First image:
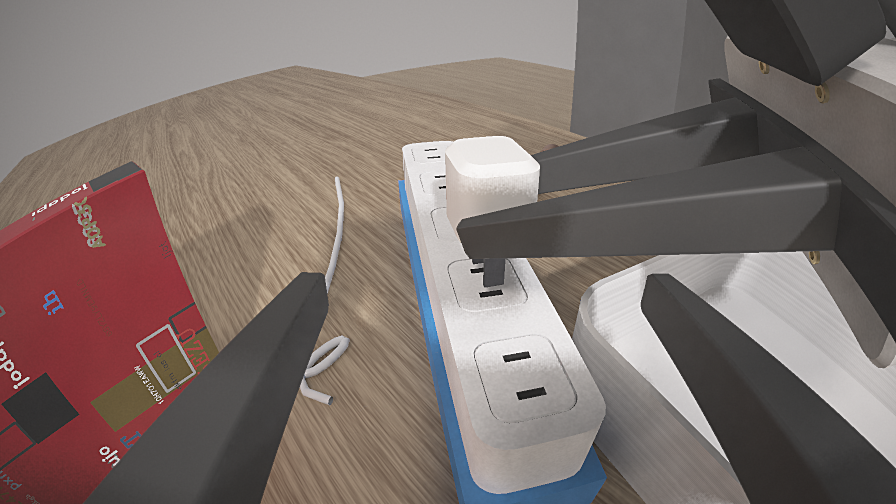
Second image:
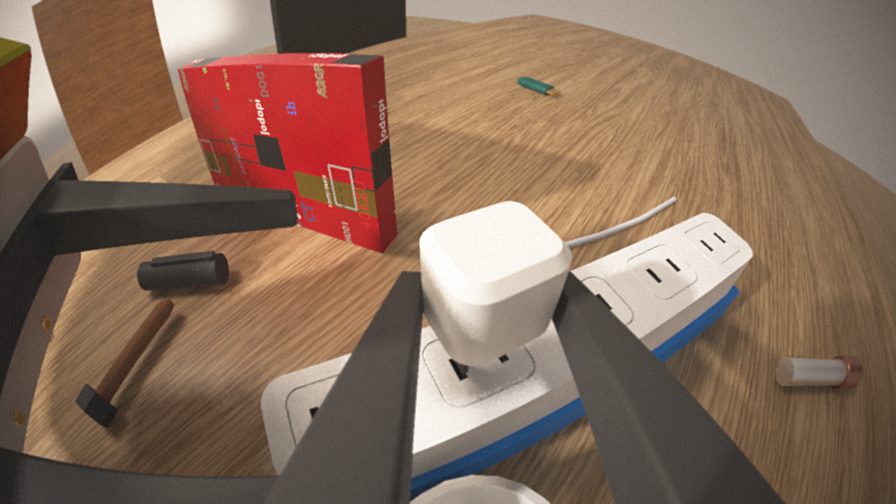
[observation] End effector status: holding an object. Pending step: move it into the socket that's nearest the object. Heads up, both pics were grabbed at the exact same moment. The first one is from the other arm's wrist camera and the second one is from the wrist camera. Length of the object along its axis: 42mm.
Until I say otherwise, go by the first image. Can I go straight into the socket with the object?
Not yet. Turn the object 3° clockwise, as seen from its top. Then slide it straight in.

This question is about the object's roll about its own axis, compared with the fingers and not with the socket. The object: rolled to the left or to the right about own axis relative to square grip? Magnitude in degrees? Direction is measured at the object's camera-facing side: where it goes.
28° right
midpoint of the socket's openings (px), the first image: (486, 281)
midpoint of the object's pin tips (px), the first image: (487, 273)
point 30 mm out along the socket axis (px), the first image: (488, 198)
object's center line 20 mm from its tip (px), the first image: (489, 218)
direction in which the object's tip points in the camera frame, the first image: [0.02, 0.83, 0.56]
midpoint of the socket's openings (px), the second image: (479, 359)
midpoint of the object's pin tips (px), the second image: (480, 354)
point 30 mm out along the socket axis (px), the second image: (490, 289)
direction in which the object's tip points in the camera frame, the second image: [-0.01, 0.72, 0.69]
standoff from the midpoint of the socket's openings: 3.2 mm
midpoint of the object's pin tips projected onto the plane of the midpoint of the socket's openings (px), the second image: (479, 360)
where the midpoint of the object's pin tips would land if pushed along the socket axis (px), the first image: (486, 281)
